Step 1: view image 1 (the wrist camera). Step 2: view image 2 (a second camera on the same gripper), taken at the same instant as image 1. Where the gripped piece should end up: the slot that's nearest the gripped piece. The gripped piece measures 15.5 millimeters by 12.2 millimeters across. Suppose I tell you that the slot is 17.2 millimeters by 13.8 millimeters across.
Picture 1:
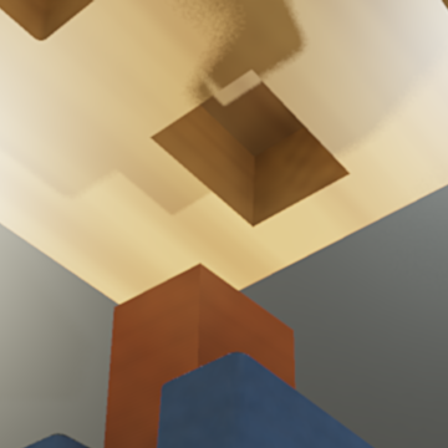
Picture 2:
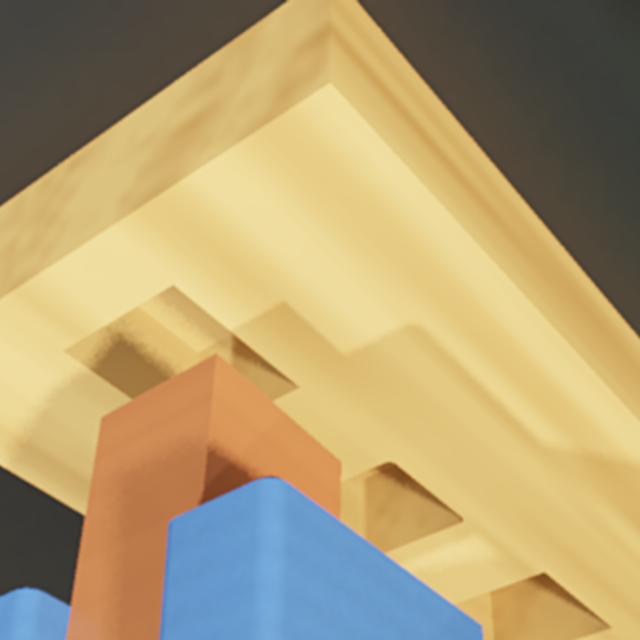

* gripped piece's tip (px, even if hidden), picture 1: [205, 315]
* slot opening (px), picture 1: [252, 156]
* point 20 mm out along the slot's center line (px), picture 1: [248, 303]
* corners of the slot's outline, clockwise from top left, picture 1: [149, 137], [251, 69], [350, 173], [252, 227]
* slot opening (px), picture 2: [183, 369]
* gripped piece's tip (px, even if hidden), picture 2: [223, 435]
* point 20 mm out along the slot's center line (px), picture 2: [169, 553]
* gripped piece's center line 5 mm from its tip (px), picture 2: [219, 484]
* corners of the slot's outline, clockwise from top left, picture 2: [62, 350], [173, 284], [300, 387], [192, 441]
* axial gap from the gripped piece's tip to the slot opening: 14.5 mm
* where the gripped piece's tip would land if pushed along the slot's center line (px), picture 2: [231, 300]
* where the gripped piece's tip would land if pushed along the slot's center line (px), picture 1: [211, 215]

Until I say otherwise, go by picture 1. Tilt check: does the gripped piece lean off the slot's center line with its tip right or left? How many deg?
left, 1°

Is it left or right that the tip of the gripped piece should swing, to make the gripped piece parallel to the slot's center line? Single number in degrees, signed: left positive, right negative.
-1

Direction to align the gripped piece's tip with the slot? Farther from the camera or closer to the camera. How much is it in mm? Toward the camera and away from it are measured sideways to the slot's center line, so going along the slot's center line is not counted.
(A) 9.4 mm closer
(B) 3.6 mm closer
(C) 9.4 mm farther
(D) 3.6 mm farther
A

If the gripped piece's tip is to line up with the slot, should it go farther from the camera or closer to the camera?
closer

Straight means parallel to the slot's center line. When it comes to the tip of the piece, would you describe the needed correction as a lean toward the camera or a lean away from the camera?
Away

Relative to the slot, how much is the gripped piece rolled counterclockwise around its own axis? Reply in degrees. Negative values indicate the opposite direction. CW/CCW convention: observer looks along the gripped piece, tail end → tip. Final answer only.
0

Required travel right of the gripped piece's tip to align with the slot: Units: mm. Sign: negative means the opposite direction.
4.3

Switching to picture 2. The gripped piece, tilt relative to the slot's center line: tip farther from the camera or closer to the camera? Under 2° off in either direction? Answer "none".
farther
